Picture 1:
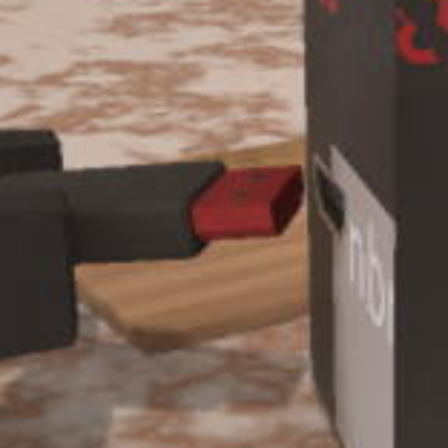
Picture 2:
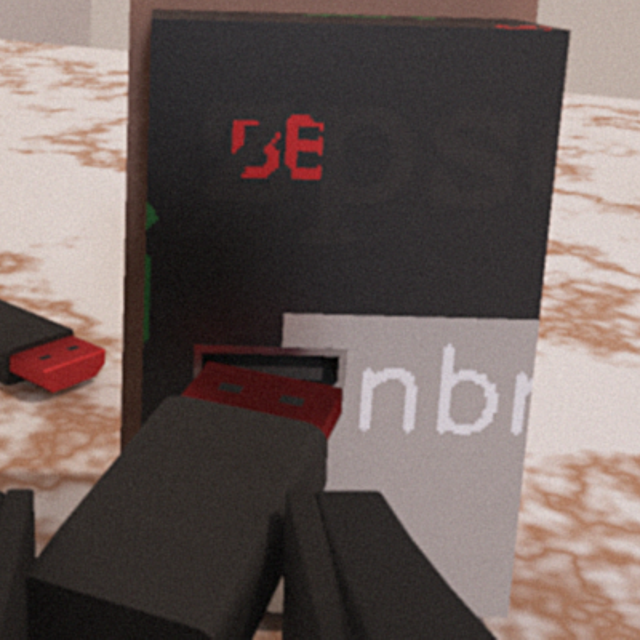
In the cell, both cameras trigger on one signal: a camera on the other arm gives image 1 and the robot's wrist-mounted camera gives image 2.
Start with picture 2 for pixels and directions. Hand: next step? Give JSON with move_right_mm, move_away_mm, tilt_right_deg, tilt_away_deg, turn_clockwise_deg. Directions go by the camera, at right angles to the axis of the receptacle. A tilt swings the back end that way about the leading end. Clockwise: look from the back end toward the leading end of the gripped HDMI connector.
{"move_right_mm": 0.0, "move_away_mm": 0.1, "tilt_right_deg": 25, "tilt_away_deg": 0, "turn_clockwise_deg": 2}

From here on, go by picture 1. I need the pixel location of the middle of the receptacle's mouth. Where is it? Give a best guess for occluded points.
(330, 200)

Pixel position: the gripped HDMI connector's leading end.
(290, 202)

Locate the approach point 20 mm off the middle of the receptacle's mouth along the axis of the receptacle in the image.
(146, 214)

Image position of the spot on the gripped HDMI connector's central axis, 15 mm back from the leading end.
(160, 210)

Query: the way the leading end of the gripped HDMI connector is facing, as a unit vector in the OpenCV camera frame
[0.99, -0.04, -0.16]

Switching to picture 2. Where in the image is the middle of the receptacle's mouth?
(269, 375)

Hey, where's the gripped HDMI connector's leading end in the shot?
(274, 393)

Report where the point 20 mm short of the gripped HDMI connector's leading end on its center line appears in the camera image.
(199, 510)

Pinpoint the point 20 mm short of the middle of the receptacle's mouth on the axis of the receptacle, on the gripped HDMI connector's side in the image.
(294, 471)

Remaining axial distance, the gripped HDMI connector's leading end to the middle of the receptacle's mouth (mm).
4.5 mm

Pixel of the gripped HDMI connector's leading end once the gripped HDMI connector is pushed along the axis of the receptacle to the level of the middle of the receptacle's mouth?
(269, 374)

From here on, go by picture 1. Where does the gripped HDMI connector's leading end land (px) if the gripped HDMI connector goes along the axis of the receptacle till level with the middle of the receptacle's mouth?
(330, 199)

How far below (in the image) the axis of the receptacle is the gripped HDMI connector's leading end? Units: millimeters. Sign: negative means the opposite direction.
-0.1
